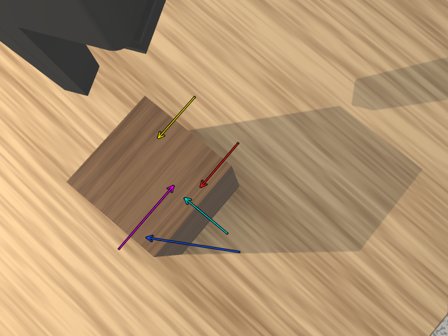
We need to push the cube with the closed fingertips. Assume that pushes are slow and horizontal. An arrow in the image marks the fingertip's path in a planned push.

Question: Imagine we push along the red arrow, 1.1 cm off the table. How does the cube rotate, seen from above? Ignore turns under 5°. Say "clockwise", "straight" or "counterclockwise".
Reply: clockwise
